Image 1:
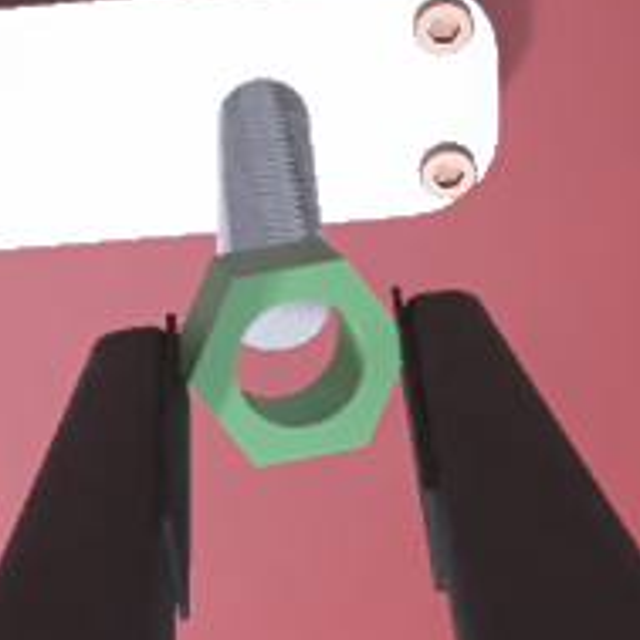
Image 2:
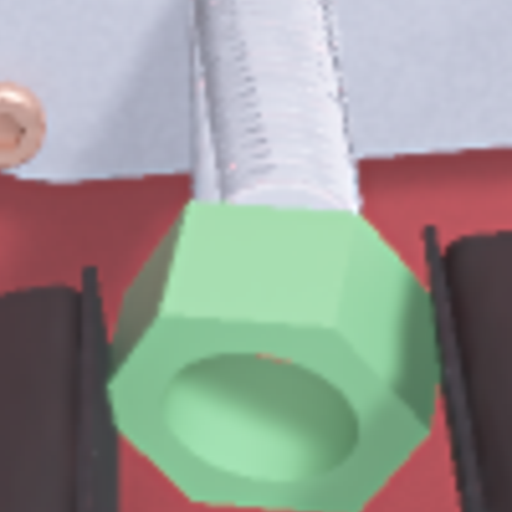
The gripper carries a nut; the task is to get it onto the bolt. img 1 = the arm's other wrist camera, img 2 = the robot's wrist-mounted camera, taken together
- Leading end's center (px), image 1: x=275, y=336
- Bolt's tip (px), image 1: x=275, y=305
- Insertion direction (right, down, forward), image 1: [-0.01, -0.52, 0.85]
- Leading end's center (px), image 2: x=286, y=300
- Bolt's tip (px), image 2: x=281, y=256
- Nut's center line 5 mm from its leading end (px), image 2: x=271, y=368
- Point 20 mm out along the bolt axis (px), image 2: x=297, y=457
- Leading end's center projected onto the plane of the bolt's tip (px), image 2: x=282, y=255
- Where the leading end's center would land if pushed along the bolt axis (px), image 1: x=273, y=305
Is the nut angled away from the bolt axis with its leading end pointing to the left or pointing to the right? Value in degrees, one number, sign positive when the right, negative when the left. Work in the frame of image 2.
+13
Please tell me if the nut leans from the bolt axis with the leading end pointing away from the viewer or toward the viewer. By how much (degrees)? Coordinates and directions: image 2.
16 degrees toward
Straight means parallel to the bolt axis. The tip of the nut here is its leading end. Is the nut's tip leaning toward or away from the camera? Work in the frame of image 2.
It's leaning toward the camera.
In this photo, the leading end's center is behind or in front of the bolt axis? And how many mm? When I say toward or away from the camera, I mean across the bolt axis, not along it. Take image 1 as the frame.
0.0 mm
